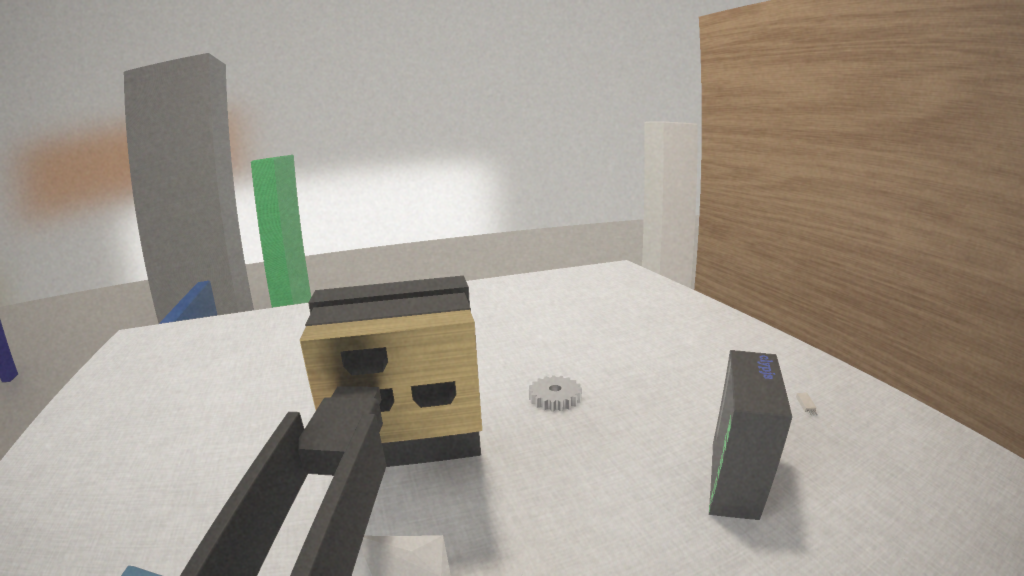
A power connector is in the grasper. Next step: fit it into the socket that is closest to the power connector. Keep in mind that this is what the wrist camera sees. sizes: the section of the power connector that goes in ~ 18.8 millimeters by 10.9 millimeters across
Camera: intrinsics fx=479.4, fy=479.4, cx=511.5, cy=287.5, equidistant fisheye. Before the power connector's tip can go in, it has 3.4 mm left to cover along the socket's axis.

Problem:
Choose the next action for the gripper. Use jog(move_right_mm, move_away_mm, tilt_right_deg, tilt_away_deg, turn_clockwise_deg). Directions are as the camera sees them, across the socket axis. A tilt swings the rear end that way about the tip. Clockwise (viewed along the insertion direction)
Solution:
jog(5.4, 3.4, 12, -3, 0)
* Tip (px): (360,397)
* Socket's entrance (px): (372,401)
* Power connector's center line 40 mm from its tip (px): (331,453)
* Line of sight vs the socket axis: 30.9°
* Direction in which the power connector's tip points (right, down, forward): [-0.01, -0.31, 0.95]
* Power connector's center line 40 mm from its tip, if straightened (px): (353,453)
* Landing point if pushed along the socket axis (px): (360,393)
